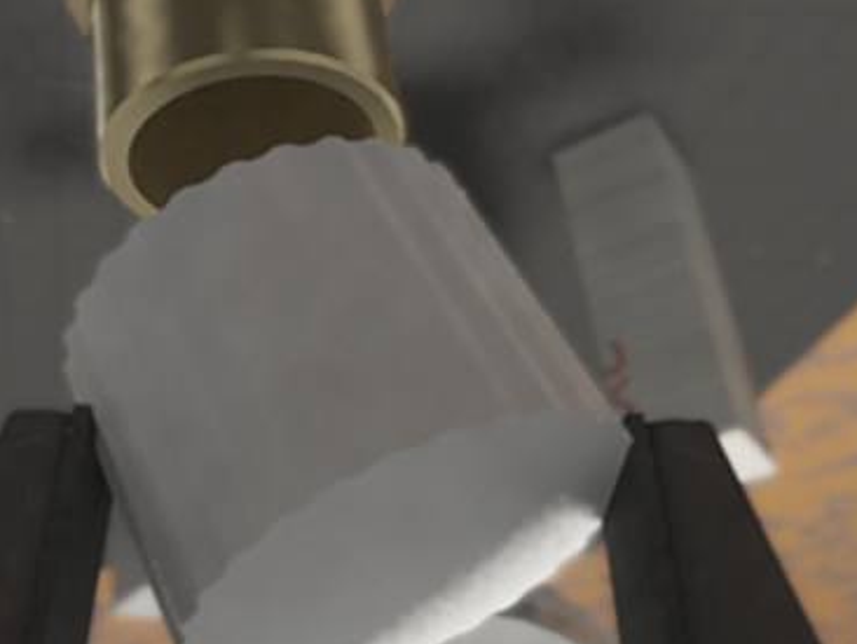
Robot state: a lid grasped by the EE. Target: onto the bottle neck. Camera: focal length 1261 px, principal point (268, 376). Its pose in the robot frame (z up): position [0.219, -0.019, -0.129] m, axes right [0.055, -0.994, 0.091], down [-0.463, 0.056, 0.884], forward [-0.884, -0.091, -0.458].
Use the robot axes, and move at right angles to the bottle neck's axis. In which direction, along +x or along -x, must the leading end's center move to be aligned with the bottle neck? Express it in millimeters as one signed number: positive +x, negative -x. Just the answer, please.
+0.5
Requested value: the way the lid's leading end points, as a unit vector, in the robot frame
[-0.14, 0.29, -0.95]
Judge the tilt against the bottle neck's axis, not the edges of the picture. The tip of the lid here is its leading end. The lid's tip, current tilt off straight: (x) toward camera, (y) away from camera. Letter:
y
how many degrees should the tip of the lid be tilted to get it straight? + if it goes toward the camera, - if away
+7°
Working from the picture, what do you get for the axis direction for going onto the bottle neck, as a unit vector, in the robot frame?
[0.00, 0.00, -1.00]
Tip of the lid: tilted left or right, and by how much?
Left by 18°
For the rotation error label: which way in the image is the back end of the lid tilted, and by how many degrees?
Right, 18°
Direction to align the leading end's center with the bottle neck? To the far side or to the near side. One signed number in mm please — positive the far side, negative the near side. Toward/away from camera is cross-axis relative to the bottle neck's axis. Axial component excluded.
-0.5
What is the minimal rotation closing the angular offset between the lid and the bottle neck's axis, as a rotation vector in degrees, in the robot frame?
[-17, -8, 0]
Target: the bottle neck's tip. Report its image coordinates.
(253, 159)
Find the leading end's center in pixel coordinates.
(272, 305)
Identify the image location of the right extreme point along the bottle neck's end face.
(398, 143)
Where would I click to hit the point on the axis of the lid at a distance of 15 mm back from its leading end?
(369, 488)
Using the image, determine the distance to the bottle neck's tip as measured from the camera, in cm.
8.9 cm
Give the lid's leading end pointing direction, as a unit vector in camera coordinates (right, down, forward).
[-0.38, -0.75, 0.54]
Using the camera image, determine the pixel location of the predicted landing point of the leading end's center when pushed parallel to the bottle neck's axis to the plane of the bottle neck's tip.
(257, 163)
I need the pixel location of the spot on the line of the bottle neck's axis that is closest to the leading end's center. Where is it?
(268, 301)
